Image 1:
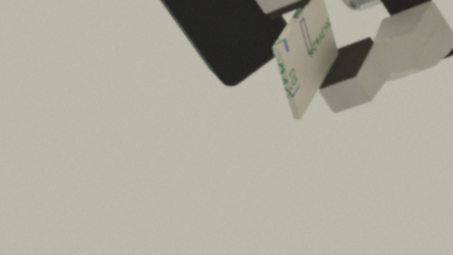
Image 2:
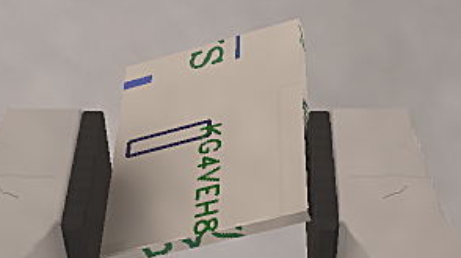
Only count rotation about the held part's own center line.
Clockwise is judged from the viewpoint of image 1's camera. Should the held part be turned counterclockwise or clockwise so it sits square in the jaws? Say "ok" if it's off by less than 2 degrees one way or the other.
counterclockwise

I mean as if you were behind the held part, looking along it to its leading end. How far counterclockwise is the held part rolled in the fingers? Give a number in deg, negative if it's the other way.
20

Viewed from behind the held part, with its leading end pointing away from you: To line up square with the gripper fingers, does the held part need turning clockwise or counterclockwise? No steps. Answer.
clockwise

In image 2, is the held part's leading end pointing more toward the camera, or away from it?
away
